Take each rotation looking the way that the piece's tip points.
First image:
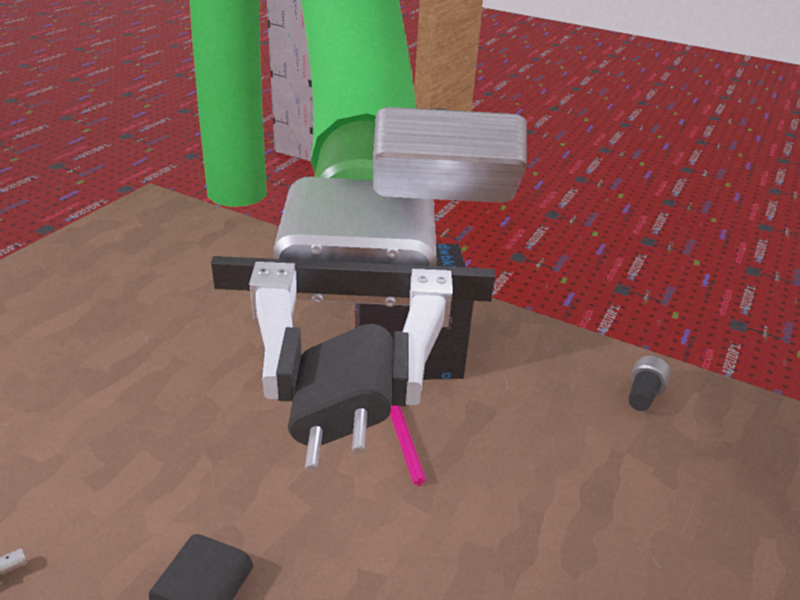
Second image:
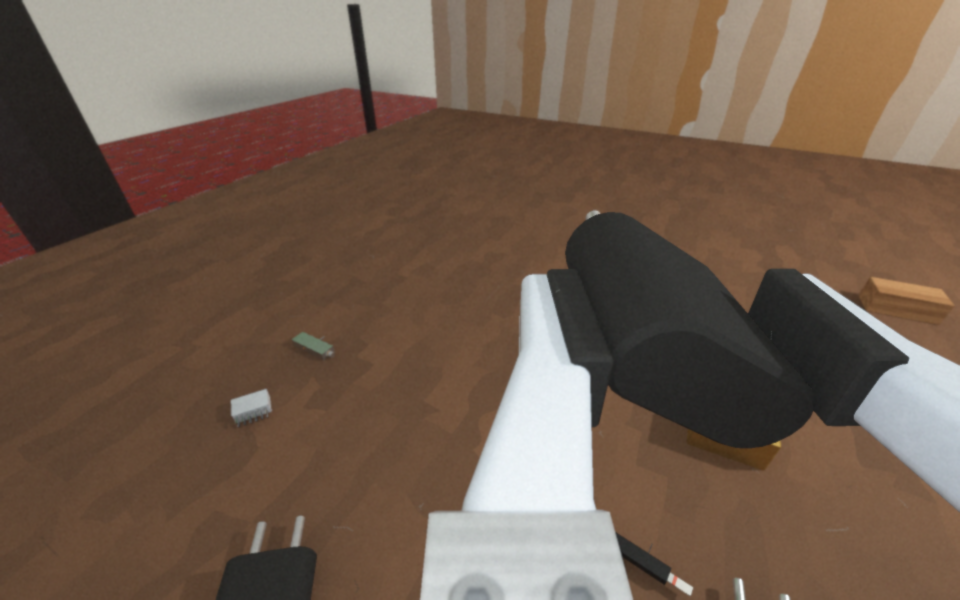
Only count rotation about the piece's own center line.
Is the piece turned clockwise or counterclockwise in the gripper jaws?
clockwise
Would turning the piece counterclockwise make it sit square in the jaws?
yes
